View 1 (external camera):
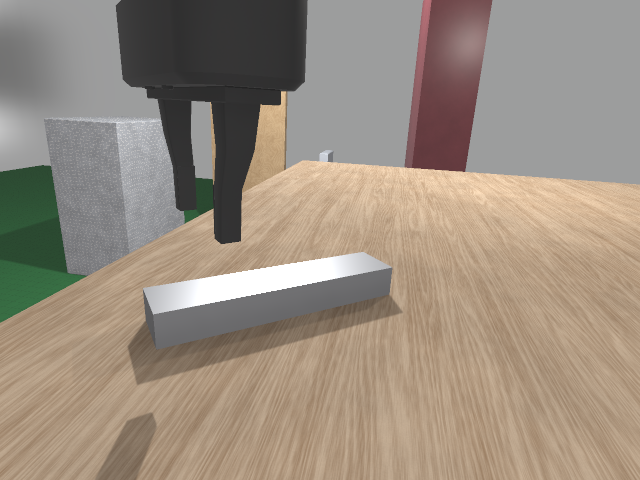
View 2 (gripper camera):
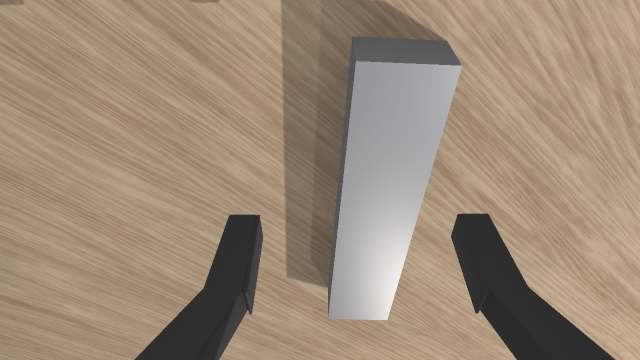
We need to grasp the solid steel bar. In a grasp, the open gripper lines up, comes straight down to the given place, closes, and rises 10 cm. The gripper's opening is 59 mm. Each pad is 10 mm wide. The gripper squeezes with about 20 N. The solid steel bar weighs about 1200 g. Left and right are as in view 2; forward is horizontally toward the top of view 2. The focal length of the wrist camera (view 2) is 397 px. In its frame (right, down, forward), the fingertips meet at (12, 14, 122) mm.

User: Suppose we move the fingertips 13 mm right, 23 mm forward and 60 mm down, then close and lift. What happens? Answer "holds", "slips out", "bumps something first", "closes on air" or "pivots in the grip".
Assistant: pivots in the grip

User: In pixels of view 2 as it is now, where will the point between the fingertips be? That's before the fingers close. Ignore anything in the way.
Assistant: (384, 69)
